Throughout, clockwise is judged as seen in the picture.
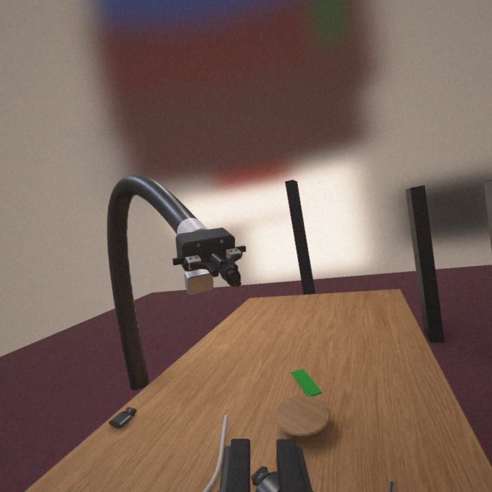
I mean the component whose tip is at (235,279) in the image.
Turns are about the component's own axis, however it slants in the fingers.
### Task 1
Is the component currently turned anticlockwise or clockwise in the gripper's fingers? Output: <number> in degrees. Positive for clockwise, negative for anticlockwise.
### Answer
-27
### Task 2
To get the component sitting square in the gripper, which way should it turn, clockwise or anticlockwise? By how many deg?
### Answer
27° clockwise
